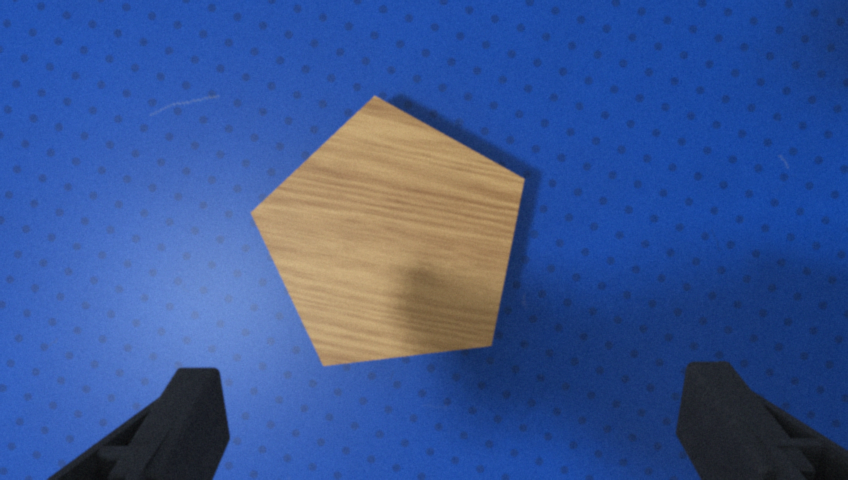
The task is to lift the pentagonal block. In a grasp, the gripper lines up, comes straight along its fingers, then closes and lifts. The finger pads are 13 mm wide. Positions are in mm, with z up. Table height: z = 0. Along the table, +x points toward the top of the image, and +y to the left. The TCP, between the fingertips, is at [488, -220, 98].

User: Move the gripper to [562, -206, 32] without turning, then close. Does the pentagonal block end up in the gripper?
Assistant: No
